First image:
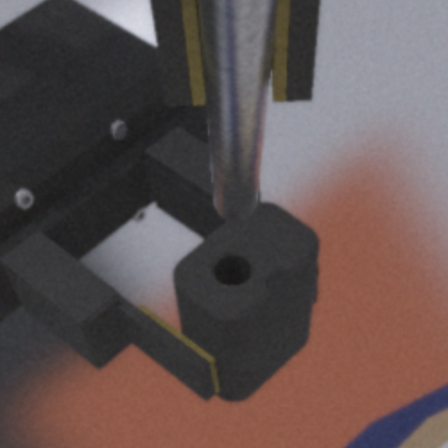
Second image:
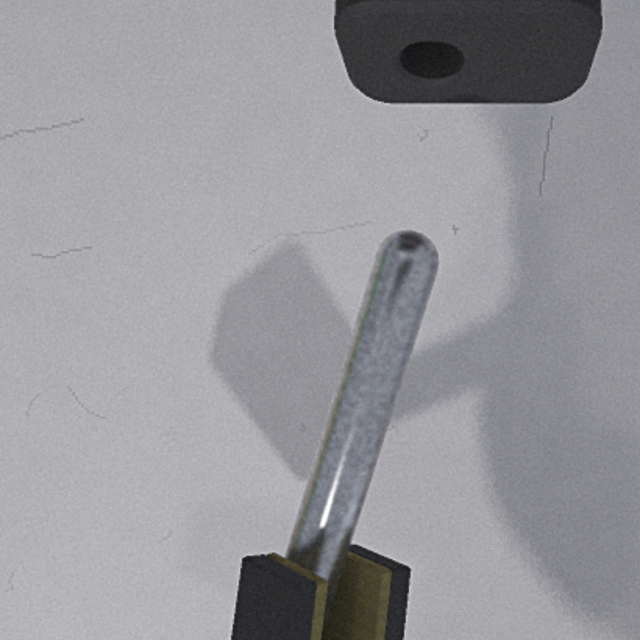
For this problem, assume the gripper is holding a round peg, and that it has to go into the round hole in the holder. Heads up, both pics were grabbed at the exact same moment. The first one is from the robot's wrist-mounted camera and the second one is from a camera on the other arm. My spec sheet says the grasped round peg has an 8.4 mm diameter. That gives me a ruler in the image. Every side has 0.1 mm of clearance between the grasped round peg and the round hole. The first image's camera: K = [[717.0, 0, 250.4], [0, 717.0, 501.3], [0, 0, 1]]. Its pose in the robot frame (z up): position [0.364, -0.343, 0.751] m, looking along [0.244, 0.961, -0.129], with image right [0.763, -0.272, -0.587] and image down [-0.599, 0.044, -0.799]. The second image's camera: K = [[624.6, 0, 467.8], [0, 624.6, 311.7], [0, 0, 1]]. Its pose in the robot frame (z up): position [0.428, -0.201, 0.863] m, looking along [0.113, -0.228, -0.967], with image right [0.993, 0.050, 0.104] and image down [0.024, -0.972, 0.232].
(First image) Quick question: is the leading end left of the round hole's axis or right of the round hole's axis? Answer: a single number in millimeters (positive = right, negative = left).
+1.0

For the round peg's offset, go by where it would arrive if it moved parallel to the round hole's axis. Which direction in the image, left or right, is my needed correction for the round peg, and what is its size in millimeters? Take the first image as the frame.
Left, 1.0 mm

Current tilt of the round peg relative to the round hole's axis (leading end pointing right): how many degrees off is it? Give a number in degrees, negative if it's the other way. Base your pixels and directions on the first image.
-1

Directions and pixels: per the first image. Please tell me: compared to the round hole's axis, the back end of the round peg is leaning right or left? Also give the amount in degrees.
Right, 1°

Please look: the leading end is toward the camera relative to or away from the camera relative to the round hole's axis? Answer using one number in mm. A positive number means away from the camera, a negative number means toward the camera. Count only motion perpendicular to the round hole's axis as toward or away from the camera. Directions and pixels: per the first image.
-3.7

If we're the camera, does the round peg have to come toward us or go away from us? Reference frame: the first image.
away from us

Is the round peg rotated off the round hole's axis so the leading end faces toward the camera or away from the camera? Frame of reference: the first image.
Away
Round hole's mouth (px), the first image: (233, 268)
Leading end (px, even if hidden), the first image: (235, 205)
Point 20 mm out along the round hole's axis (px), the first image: (230, 200)
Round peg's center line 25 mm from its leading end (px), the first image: (236, 153)
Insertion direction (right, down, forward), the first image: [0.01, 0.38, 0.92]
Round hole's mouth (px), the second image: (432, 64)
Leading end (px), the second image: (416, 231)
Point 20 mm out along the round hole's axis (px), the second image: (430, 206)
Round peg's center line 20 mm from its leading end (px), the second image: (372, 373)
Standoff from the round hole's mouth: 22.2 mm
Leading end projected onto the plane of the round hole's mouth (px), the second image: (419, 79)
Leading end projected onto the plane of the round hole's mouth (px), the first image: (237, 281)

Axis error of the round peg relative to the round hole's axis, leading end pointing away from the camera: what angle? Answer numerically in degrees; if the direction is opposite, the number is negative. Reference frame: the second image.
-22

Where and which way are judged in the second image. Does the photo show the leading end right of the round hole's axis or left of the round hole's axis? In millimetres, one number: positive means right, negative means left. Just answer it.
-1.7

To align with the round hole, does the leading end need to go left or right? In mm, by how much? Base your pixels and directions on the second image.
Right, 1.7 mm
